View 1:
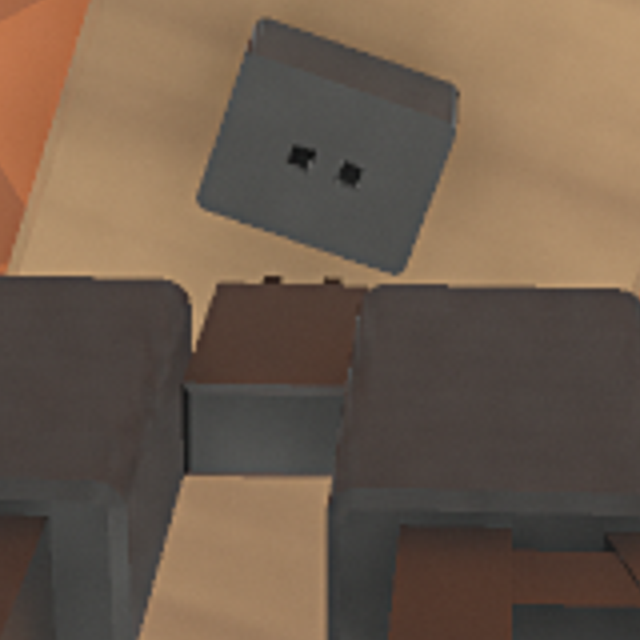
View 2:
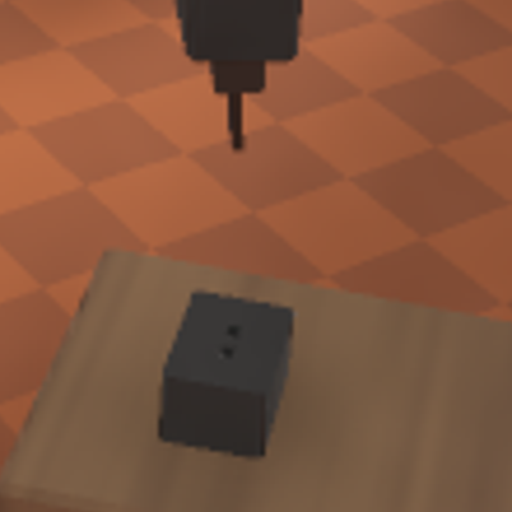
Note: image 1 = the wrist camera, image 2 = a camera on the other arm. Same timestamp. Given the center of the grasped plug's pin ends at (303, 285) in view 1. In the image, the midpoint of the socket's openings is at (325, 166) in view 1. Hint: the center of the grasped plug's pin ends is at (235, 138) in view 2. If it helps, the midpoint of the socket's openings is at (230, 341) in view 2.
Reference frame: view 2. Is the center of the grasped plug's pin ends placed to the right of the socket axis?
No
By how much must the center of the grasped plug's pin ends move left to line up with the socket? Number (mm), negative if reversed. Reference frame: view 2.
-1
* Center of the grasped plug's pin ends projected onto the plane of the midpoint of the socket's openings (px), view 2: (217, 338)
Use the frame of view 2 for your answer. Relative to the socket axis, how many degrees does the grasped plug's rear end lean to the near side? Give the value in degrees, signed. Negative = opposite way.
0
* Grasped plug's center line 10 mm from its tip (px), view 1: (285, 357)
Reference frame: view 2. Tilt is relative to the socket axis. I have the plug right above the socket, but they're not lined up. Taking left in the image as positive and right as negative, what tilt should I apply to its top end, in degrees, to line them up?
-5°
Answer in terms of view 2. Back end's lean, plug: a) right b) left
b
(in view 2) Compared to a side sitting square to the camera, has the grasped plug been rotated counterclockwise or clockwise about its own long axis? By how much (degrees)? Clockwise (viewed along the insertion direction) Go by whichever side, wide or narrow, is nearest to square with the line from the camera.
Can't tell exactly from this view: probably between 0° and 41° counterclockwise. I'd look again from closer, or from another side.
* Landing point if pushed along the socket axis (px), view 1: (332, 148)
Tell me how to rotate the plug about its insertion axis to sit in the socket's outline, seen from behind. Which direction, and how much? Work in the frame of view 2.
Clockwise, 19 degrees
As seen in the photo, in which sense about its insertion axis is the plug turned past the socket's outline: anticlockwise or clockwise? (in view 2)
anticlockwise
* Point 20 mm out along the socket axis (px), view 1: (292, 317)
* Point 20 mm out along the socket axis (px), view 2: (250, 126)
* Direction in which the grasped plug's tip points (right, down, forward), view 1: [0.04, -0.35, 0.94]
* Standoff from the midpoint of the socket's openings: 19 mm
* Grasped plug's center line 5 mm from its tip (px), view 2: (234, 80)
